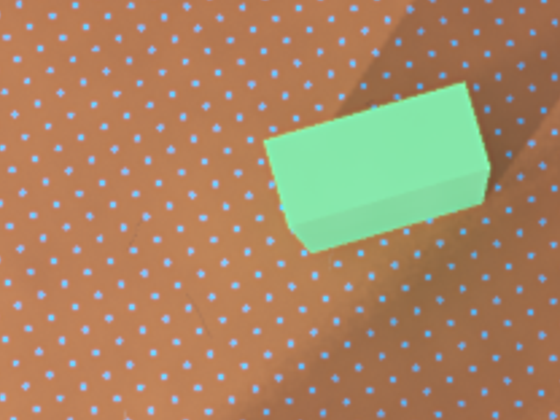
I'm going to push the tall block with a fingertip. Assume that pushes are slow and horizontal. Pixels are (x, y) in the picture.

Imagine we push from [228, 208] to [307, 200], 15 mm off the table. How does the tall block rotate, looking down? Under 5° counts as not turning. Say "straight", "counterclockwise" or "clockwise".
straight
